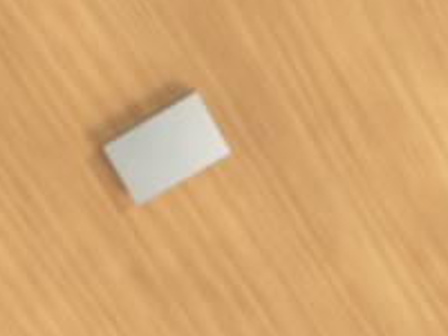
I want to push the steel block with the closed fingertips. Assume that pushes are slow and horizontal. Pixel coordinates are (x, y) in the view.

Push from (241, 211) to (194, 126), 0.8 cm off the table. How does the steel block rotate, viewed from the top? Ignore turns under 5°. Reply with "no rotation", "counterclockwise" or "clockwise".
counterclockwise
